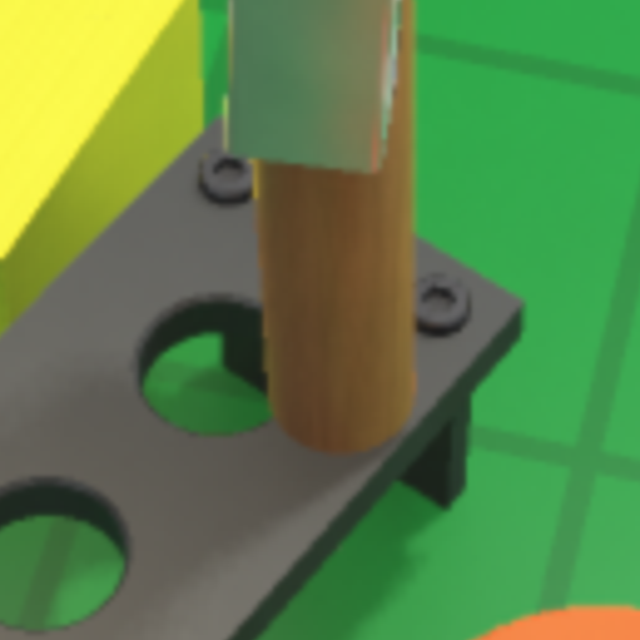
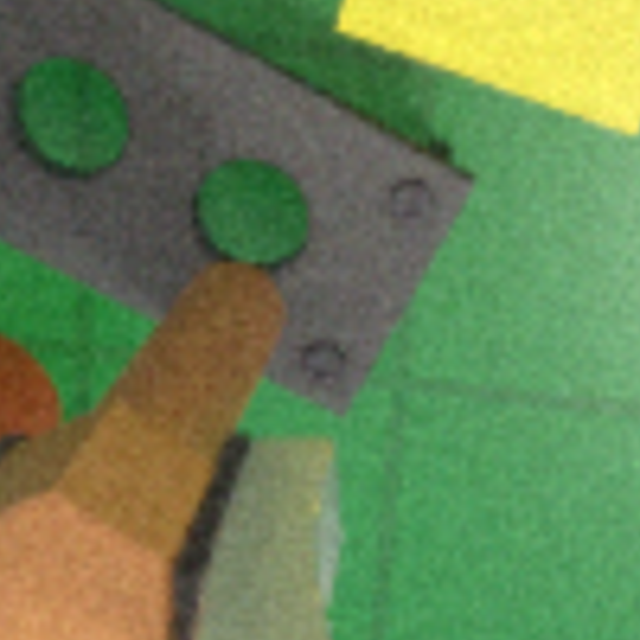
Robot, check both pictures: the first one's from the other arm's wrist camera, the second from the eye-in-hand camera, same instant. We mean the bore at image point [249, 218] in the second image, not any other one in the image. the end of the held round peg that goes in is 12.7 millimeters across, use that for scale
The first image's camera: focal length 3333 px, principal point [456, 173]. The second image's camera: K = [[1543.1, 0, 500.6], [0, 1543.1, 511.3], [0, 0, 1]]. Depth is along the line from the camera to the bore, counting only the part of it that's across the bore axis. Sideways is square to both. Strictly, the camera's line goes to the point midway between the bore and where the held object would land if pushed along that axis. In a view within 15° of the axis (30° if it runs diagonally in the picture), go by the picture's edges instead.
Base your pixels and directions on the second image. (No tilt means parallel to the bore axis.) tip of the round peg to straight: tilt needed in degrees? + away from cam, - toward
-2°
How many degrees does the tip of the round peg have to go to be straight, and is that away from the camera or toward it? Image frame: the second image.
2°, toward the camera
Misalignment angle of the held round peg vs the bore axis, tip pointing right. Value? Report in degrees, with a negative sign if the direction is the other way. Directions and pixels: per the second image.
+1
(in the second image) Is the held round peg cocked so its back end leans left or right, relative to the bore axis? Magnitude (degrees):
1° left
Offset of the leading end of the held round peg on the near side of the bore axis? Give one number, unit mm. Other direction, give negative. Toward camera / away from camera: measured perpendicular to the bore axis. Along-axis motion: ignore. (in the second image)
-11
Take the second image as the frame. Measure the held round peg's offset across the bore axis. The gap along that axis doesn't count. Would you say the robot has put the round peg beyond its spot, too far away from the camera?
Yes
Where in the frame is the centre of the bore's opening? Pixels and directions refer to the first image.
[218, 363]
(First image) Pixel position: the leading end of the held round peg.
[342, 397]
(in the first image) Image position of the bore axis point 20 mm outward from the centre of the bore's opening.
[213, 228]
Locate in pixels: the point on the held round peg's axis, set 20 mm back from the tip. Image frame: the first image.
[337, 262]
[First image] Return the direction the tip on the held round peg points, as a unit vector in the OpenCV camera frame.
[-0.01, 0.60, 0.80]
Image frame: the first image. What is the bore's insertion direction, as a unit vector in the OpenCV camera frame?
[-0.04, 0.60, 0.80]
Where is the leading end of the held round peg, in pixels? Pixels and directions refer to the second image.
[234, 309]
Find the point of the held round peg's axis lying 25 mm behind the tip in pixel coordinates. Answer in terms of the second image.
[196, 372]
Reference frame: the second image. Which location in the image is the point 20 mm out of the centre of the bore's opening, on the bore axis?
[222, 264]
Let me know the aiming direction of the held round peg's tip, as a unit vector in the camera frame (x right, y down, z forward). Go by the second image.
[0.00, -0.39, 0.92]
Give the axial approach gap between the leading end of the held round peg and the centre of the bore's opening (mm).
1
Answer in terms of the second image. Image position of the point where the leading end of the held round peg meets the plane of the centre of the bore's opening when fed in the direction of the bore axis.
[235, 307]
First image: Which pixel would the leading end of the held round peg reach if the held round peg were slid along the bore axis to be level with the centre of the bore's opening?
[342, 402]
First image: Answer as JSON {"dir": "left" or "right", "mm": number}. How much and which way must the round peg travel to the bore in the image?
{"dir": "left", "mm": 11}
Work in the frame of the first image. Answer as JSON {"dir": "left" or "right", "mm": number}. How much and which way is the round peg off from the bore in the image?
{"dir": "right", "mm": 11}
